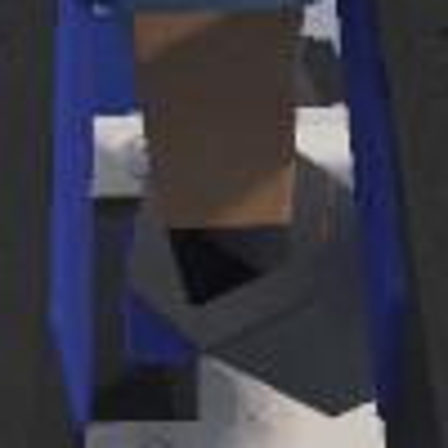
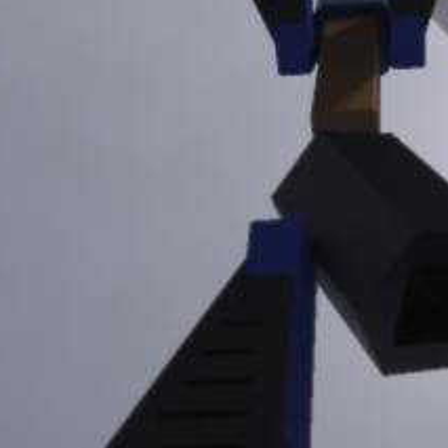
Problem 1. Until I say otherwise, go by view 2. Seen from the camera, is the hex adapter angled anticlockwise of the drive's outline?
No
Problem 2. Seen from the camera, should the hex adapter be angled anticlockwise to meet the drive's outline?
Yes
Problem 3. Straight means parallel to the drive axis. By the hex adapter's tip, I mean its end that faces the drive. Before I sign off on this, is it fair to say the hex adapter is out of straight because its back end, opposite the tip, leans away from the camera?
No
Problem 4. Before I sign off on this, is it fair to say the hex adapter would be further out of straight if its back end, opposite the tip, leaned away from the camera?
No
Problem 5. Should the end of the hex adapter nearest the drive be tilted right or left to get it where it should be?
right
